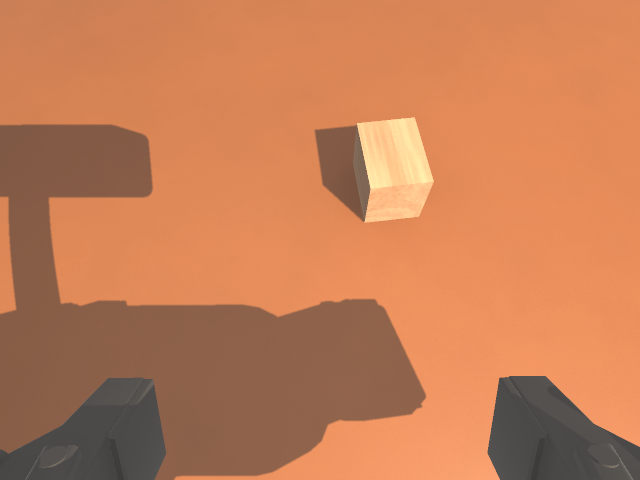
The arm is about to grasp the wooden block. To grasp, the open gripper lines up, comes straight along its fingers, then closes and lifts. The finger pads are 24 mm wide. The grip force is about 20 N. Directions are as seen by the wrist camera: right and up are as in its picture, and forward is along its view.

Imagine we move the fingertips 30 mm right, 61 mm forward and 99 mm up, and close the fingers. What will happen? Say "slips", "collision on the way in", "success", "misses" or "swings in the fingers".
success

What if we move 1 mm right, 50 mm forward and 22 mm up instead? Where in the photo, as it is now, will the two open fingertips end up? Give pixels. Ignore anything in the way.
(217, 301) and (438, 299)

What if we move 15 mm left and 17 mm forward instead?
(132, 391) and (416, 390)

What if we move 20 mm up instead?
(160, 338) and (492, 336)

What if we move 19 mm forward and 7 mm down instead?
(185, 412) and (465, 411)

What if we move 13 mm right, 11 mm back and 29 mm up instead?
(198, 311) and (572, 309)

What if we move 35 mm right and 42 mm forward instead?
(304, 365) and (539, 364)
